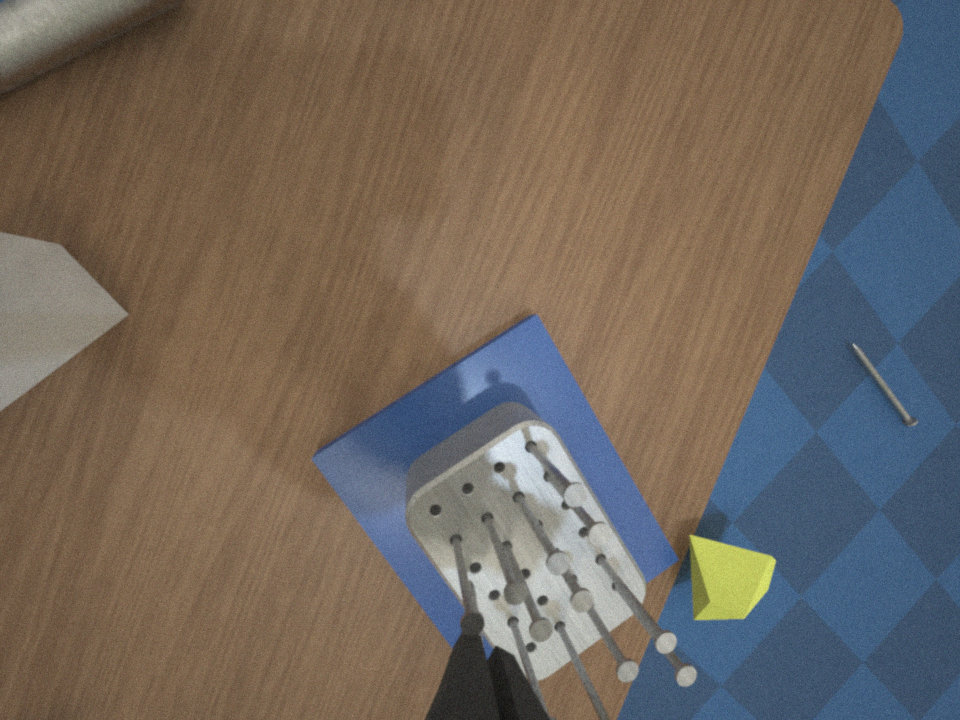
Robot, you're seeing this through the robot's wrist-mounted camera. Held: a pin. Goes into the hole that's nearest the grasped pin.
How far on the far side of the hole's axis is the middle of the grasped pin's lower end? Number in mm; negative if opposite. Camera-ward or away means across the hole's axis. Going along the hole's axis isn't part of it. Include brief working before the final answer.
Tip at (470, 579), hole at (475, 568)
Gap along the axis ≈ 2.7 mm
Pushed straight in, it lands at (468, 574)
Its miss has a component of 3.8 px farther from the camera
Scale that way ≈ 2.96 px/mm
Offset = 3.8 / 2.96 = 1.3 mm
Answer: +1.3
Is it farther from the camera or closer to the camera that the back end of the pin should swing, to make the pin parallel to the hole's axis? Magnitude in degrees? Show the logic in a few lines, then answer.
If it were straight, the pin would be seen about 35° from end-on
It's seen about 32° from end-on
Its back end leans 35 - 32 = 3° closer to the camera, so its tip points farther from the camera
Answer: 3 degrees farther
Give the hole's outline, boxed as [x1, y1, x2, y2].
[469, 562, 481, 573]
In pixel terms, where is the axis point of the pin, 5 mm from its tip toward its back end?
(471, 590)
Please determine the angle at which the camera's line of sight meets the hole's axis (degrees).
34
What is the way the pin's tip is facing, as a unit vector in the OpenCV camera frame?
[-0.10, -0.06, 0.99]
